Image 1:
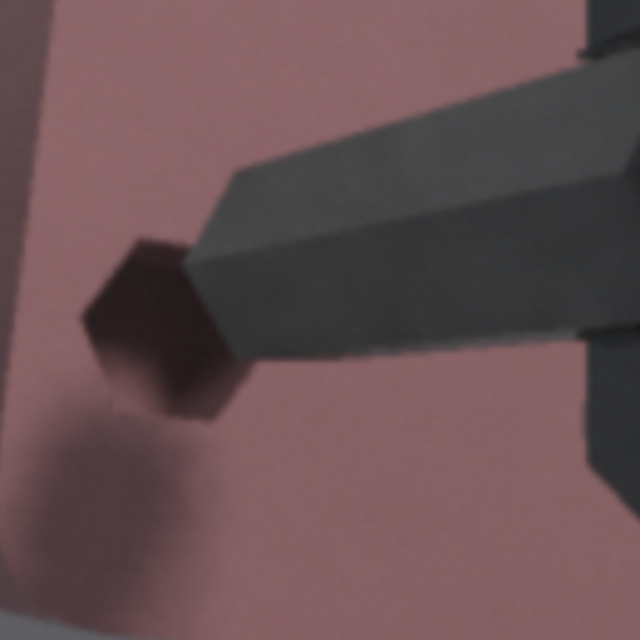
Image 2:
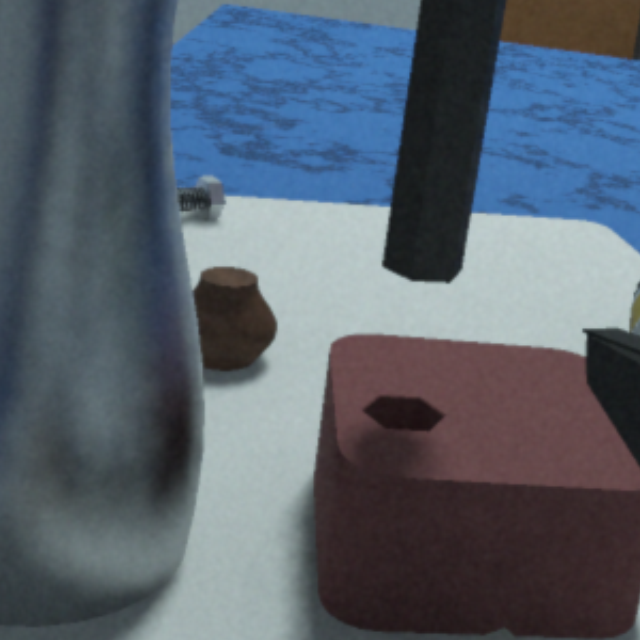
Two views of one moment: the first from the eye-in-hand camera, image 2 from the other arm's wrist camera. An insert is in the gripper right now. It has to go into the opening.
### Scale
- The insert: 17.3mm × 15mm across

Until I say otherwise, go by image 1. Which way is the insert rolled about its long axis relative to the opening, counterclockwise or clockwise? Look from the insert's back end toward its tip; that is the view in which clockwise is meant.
counterclockwise
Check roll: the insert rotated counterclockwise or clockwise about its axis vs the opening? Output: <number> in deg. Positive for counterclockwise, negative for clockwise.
7.6
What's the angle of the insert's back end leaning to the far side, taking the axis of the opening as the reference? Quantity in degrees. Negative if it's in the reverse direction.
0.4
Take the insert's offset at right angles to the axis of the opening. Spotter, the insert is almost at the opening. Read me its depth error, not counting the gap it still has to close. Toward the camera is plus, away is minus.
-1.3 mm
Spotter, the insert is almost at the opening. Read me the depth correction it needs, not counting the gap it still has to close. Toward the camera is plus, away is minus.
+1.3 mm
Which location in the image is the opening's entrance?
(176, 331)
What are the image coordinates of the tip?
(287, 265)
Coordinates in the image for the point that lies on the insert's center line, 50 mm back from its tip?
(537, 219)
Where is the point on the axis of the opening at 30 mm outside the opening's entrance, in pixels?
(279, 314)
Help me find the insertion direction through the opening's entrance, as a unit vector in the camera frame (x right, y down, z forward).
[-0.30, 0.06, 0.95]
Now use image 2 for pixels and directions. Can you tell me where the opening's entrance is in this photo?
(403, 412)
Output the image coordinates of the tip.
(421, 270)
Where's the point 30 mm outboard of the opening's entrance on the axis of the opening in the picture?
(423, 278)
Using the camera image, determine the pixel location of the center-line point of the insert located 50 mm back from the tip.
(459, 31)
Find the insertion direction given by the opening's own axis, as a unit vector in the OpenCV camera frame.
[-0.15, 0.96, 0.23]
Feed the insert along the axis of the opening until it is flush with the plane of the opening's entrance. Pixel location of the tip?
(402, 404)
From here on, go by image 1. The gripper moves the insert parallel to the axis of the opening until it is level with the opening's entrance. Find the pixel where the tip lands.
(182, 288)
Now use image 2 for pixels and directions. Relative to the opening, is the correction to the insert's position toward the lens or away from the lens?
Toward the lens
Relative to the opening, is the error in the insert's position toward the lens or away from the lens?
Away from the lens
